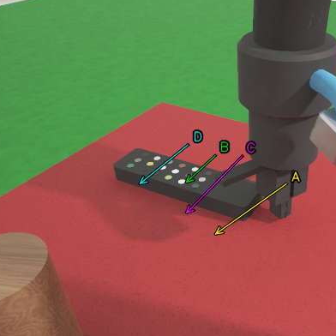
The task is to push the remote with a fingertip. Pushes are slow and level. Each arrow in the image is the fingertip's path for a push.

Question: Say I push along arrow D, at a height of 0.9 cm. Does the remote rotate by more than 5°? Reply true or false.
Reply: true
